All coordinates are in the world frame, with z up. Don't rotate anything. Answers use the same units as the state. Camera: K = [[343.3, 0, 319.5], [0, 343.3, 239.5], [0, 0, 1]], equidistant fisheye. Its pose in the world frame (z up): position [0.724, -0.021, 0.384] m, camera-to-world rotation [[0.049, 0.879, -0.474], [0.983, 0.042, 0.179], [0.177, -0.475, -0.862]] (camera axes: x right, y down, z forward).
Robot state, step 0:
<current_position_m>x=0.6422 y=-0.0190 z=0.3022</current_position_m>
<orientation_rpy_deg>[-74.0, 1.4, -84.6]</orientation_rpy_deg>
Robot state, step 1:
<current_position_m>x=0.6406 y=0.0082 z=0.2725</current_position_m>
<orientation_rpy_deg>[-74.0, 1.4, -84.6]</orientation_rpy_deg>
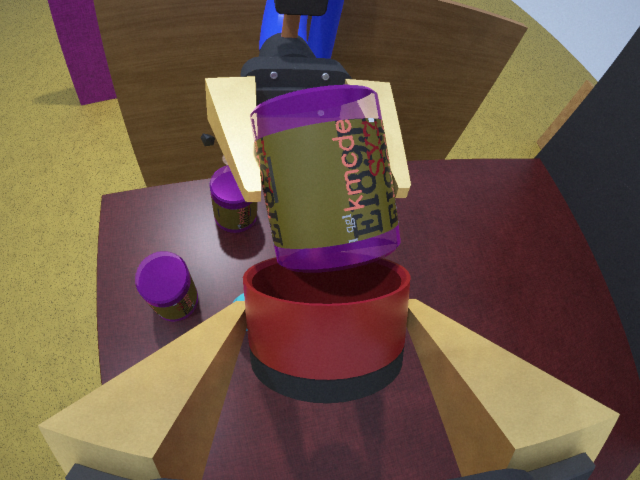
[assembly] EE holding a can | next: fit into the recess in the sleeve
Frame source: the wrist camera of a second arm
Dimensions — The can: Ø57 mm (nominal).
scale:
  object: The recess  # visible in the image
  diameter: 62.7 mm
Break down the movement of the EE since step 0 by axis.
x=-0.0016 y=0.0272 z=-0.0297
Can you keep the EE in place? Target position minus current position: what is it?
x=0.0000 y=0.0000 z=0.0000
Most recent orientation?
[-74.0, 1.4, -84.6]
